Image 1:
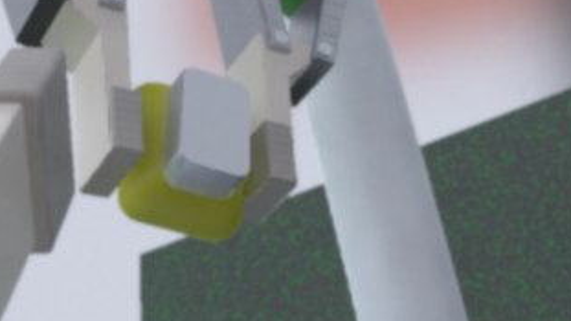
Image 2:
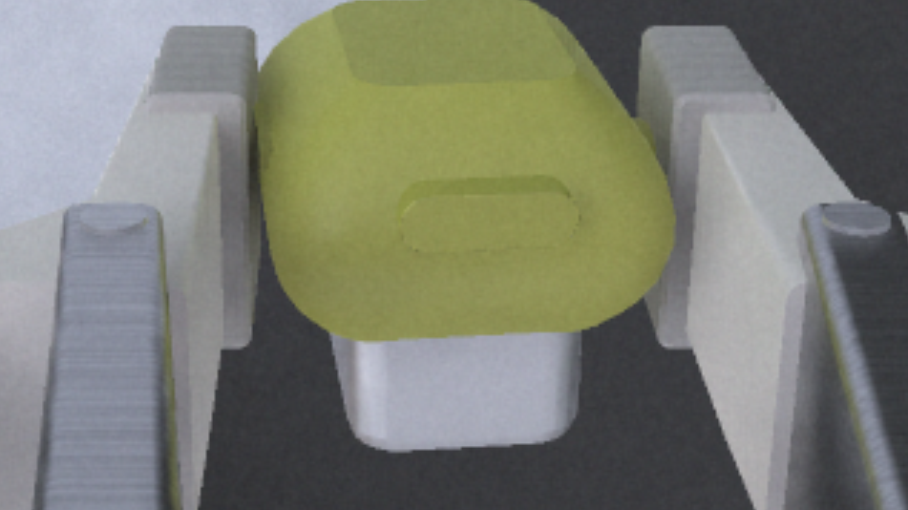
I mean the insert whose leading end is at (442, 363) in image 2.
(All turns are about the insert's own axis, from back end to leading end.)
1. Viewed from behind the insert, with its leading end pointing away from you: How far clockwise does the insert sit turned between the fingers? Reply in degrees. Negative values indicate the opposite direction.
-6

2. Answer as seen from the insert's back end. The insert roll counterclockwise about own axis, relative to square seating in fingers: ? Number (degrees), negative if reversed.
6
